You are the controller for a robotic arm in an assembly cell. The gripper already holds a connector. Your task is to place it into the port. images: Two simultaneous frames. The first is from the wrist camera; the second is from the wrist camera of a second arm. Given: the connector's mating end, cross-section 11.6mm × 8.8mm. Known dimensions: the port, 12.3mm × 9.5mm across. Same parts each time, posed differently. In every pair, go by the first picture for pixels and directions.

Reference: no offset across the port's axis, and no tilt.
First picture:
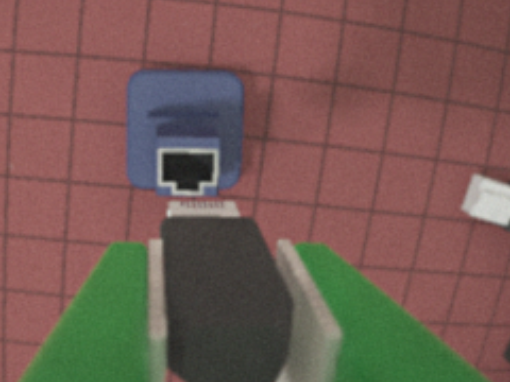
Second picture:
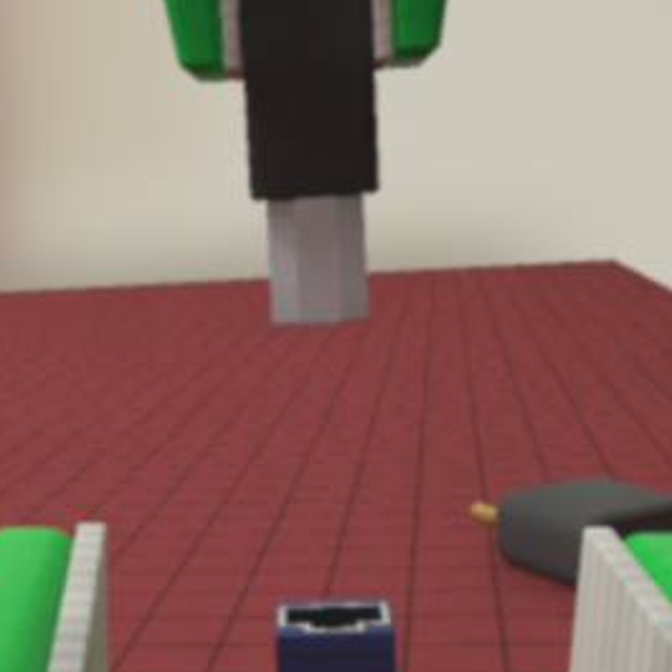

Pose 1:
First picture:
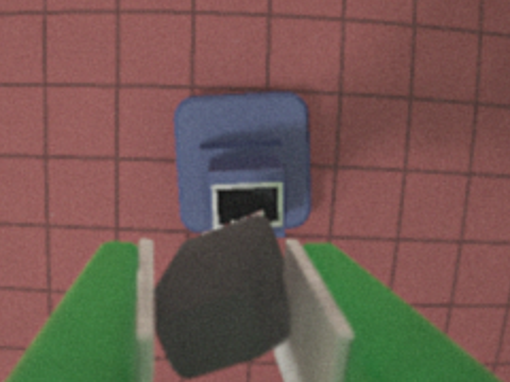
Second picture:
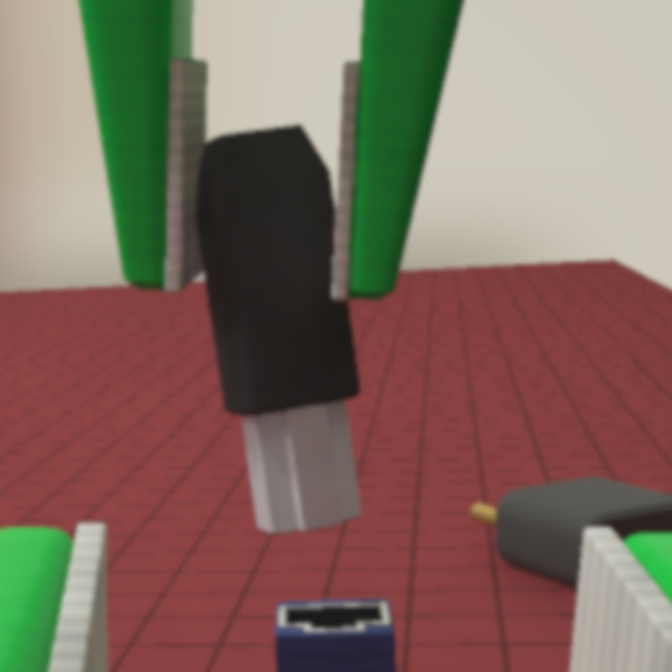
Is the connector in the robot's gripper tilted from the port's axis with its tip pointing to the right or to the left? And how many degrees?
right, 6°
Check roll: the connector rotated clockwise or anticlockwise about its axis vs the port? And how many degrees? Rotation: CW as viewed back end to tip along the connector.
anticlockwise, 19°
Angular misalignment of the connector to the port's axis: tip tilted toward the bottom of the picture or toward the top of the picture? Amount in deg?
down, 4°
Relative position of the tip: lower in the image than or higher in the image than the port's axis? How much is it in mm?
lower, 3.1 mm
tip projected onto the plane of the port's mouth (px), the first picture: (235, 220)

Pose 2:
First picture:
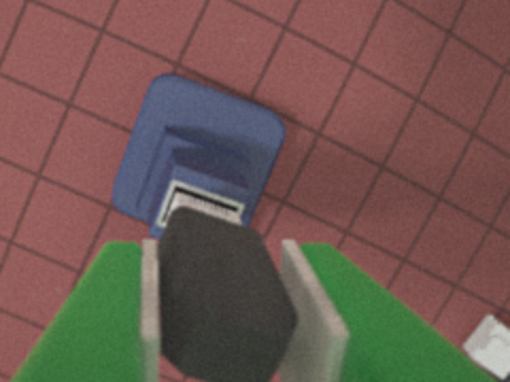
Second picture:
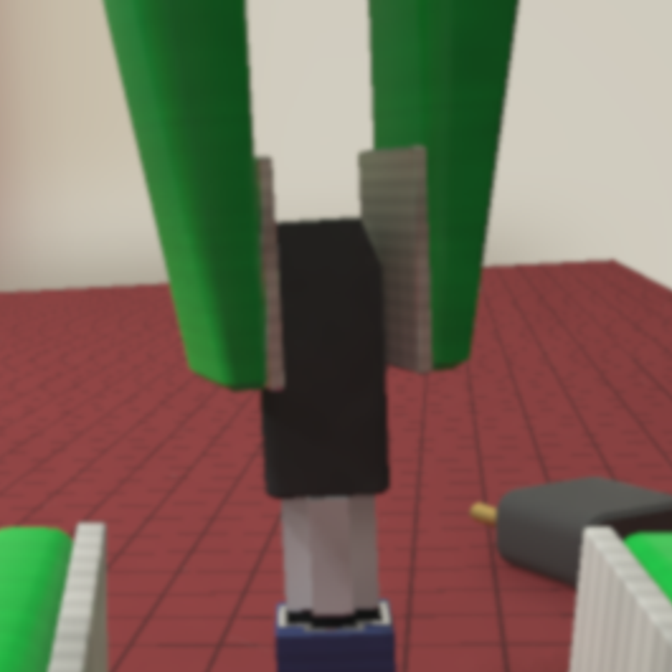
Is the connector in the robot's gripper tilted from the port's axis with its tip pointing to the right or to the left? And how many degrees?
0°
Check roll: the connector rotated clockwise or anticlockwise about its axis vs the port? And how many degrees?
0°
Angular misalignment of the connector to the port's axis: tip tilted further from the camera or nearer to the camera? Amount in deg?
0°
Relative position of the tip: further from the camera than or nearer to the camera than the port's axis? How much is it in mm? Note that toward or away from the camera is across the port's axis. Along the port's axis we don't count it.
further, 0.2 mm
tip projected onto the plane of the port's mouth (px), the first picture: (199, 215)

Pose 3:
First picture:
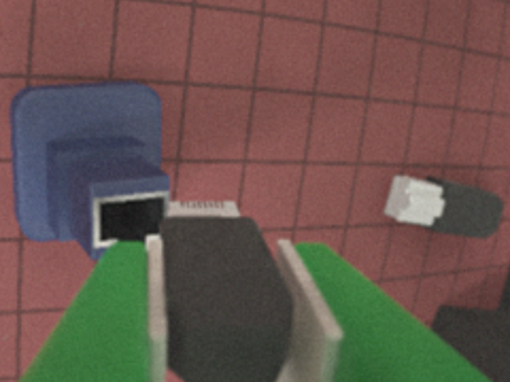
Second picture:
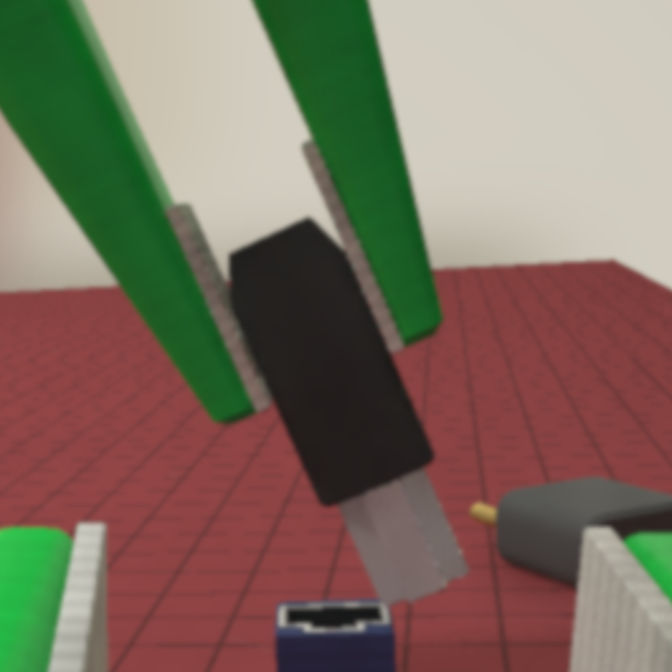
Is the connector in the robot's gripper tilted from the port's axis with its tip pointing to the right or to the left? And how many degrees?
right, 21°
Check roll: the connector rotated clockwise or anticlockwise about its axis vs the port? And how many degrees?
0°
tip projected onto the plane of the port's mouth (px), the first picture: (192, 212)
